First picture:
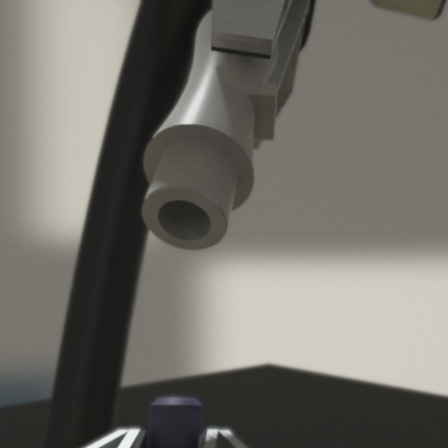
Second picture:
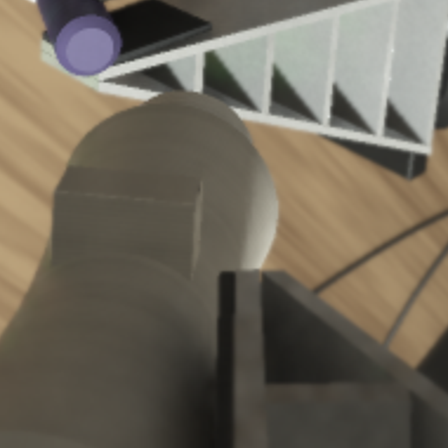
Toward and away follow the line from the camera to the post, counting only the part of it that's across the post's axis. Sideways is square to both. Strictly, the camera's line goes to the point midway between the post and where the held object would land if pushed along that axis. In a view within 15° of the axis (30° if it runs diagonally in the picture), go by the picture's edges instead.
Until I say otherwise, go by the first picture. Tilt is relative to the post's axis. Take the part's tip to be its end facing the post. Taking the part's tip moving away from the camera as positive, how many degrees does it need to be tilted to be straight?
21.6°

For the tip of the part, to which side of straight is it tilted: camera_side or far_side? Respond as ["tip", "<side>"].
["tip", "camera_side"]

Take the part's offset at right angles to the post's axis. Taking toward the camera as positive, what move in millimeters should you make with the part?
-4.8 mm

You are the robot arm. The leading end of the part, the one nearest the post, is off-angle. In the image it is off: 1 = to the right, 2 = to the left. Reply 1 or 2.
2

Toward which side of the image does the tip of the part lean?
Left
